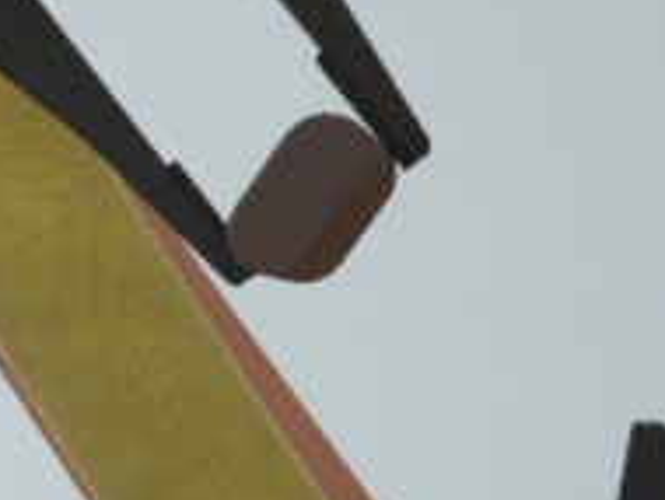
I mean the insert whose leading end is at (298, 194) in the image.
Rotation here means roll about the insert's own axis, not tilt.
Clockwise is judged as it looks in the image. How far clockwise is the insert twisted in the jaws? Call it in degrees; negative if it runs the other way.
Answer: -20
